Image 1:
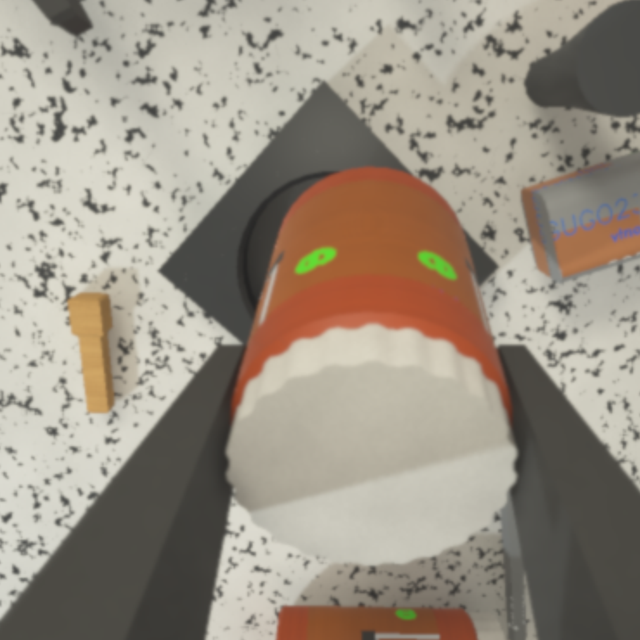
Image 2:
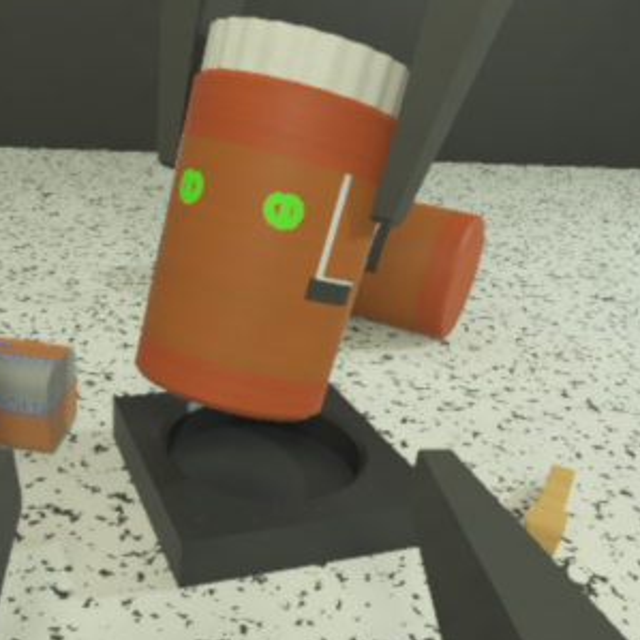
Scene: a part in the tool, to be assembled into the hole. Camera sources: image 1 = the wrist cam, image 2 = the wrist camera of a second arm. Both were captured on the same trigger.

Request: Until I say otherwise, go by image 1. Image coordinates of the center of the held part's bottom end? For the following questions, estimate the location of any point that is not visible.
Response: (371, 258)

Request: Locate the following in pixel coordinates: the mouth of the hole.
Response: (335, 273)

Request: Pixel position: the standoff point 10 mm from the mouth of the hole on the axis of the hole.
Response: (335, 279)

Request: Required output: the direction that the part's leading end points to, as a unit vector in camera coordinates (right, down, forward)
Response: [0.00, -0.61, 0.80]

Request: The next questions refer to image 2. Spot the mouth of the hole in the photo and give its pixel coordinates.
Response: (264, 441)

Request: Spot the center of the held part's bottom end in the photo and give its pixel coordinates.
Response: (226, 388)

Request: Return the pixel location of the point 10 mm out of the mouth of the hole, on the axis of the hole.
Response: (267, 416)

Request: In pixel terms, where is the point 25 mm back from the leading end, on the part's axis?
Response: (245, 314)

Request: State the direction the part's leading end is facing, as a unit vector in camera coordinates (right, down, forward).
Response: [-0.24, 0.91, 0.35]

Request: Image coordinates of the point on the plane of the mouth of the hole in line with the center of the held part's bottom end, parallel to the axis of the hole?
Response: (221, 442)

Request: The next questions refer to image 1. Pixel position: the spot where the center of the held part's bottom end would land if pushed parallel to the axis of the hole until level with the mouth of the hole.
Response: (368, 248)

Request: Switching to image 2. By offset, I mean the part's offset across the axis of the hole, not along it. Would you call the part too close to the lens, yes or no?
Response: Yes

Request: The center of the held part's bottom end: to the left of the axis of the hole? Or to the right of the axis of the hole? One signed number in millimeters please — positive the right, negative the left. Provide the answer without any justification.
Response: -14.8

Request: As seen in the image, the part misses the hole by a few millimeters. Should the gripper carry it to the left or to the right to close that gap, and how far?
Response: To the right, 14.8 mm

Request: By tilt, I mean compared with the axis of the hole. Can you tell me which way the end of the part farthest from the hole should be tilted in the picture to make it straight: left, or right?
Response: Left

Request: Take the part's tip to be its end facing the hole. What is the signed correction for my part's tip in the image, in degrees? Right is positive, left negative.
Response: 9°

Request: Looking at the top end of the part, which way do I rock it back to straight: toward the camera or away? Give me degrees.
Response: Toward the camera, 14°

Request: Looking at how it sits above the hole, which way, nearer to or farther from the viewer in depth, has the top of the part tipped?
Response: Away from the viewer
